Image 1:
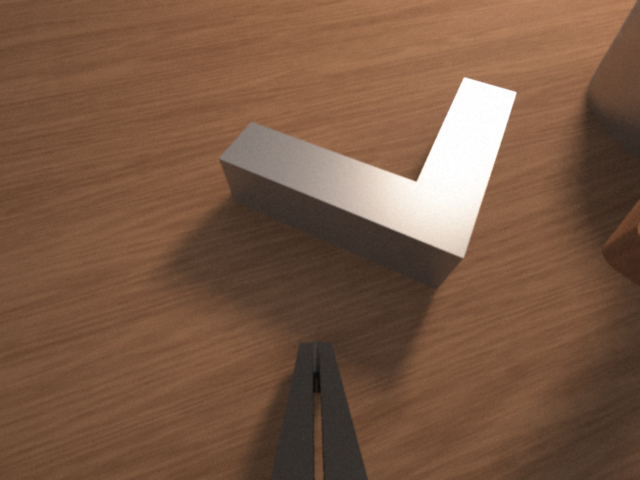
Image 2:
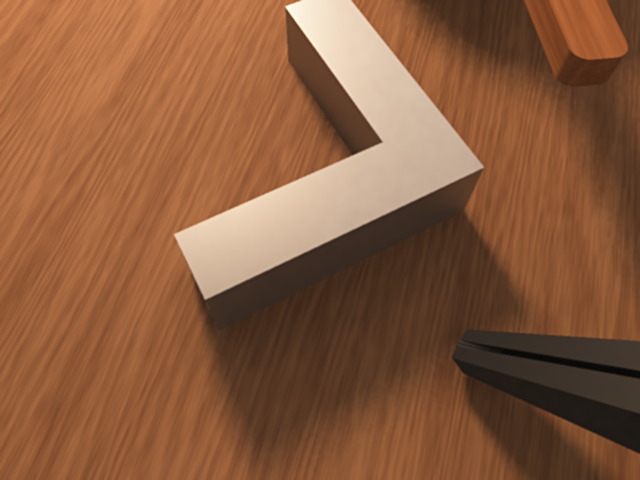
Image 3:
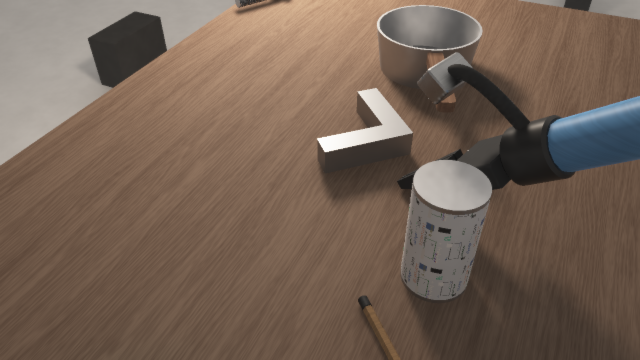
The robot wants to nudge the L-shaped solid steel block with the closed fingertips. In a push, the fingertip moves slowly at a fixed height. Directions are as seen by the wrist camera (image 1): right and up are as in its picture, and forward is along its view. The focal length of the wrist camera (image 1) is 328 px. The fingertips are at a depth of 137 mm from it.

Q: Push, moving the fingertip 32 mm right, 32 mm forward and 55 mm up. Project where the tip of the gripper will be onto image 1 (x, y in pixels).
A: (378, 222)

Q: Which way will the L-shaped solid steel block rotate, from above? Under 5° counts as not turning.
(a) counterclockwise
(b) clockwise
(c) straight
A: c

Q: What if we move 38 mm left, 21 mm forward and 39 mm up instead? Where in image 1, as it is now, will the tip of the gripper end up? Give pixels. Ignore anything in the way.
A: (237, 254)

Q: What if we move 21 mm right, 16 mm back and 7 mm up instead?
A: (372, 345)
